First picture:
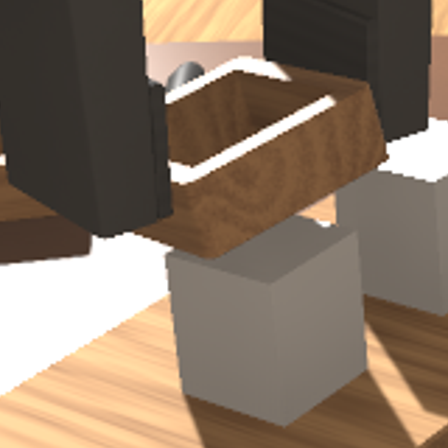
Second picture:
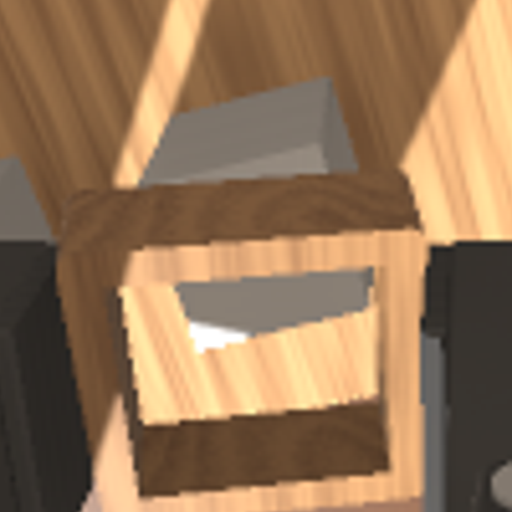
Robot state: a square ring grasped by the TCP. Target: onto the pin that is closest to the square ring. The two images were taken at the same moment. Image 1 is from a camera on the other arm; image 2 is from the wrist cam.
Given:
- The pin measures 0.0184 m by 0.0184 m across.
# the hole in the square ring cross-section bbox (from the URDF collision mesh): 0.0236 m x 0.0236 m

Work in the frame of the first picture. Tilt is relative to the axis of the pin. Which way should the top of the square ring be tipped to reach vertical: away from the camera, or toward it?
toward

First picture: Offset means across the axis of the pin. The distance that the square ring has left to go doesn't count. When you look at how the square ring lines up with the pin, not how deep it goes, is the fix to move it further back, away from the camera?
No

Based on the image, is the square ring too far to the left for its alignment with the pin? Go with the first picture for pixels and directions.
Yes

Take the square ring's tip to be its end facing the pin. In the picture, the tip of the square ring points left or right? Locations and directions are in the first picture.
right

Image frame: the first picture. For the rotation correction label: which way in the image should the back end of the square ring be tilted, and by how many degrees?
Right, 10°

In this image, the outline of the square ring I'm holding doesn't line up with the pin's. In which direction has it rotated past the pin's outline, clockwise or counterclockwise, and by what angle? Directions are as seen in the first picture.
Clockwise, 14°.
